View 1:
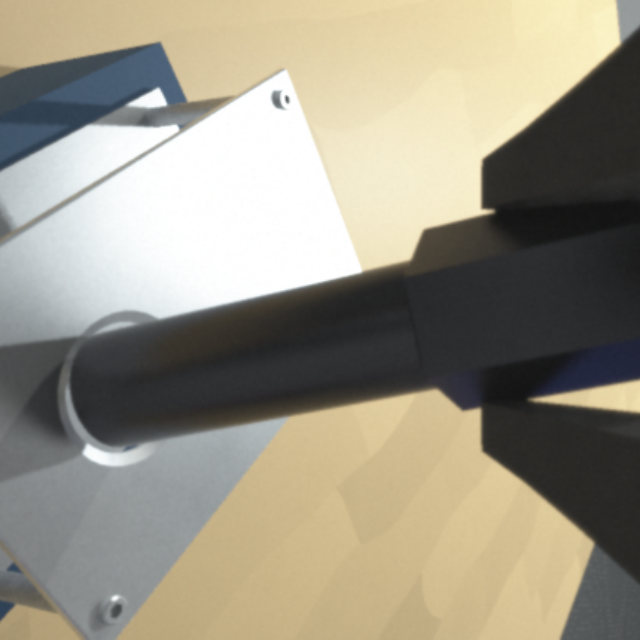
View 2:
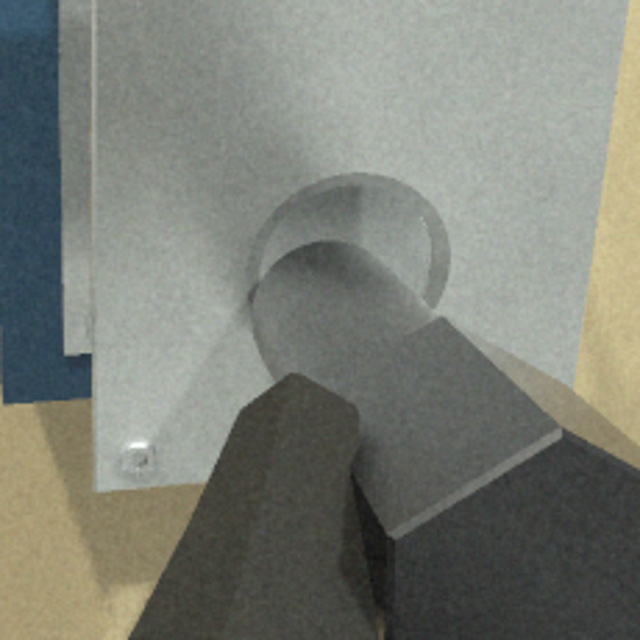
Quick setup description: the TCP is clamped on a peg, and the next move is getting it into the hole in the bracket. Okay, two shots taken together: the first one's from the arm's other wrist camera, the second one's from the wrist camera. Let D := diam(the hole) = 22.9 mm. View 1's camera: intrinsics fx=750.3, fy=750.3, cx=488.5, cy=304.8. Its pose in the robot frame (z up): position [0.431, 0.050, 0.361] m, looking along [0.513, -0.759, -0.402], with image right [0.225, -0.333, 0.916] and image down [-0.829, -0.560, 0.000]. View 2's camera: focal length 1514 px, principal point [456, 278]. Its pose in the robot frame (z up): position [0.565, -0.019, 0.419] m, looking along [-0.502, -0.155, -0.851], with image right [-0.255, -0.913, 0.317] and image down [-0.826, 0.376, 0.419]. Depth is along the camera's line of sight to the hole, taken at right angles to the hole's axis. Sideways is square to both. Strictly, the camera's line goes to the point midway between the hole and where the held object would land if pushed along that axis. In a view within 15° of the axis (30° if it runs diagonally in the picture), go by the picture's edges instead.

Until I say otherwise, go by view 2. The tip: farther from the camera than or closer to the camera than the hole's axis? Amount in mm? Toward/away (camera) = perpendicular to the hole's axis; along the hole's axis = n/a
2.3 mm farther

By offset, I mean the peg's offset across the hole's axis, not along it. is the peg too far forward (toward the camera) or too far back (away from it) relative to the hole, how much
too far back, 2.3 mm

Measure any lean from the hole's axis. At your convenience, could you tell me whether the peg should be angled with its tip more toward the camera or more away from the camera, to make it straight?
Toward

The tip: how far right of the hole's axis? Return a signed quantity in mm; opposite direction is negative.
-5.3

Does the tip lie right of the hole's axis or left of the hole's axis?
Left
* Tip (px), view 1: [109, 390]
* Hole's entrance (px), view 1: [129, 387]
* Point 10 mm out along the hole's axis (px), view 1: [172, 390]
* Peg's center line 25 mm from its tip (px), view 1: [238, 363]
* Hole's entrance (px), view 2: [350, 271]
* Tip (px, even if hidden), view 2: [325, 313]
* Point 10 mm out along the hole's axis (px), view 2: [371, 305]
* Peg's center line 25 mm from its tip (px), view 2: [363, 364]
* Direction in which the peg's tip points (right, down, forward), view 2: [-0.25, -0.20, 0.95]
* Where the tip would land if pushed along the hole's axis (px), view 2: [321, 306]
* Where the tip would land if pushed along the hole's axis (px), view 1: [100, 389]

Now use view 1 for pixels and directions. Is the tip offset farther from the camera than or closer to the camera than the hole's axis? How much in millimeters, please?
5.8 mm closer

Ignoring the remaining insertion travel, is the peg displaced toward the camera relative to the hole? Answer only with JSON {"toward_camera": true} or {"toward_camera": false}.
{"toward_camera": true}
